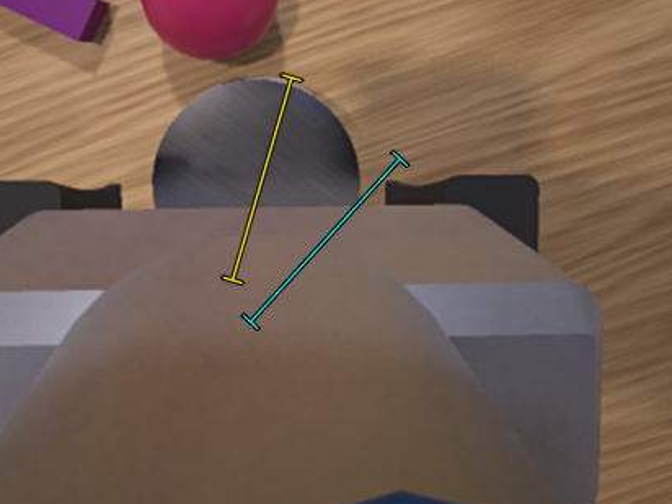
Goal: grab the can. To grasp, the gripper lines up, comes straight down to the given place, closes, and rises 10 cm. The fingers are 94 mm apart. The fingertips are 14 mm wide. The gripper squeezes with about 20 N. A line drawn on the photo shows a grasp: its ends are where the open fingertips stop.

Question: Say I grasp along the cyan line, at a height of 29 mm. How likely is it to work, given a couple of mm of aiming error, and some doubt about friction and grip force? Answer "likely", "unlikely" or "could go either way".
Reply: unlikely
